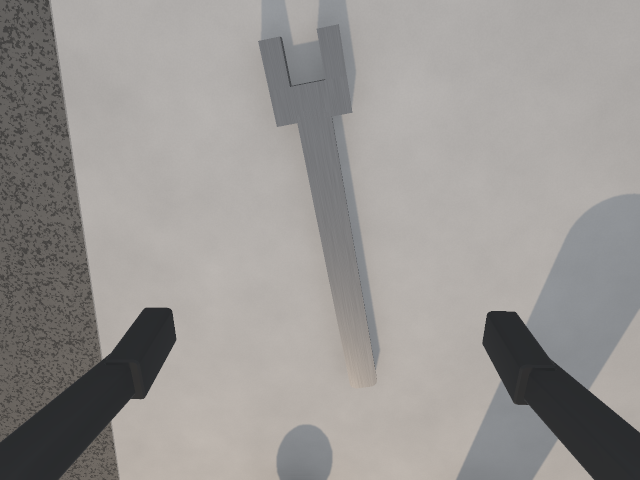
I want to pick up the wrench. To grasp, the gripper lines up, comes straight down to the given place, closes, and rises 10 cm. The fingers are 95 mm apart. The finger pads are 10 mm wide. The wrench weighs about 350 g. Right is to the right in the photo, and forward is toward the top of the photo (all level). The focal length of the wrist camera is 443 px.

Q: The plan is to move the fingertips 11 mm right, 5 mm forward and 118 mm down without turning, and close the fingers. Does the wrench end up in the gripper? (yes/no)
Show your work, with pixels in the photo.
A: Open fingertips: [262, 197] and [436, 198]
Their height above the table: 8 mm
Way in: clear.
The fingers overlap it by 3 mm from their tips.
Width at the pads: 18 mm
Once gripped, the pads press on it about 5° from head-on.
Weight: about 350 g
Center of mass: [333, 218], 13 mm horizontally from the middle of where it's gripped
The pads can hold that.
Answer: yes
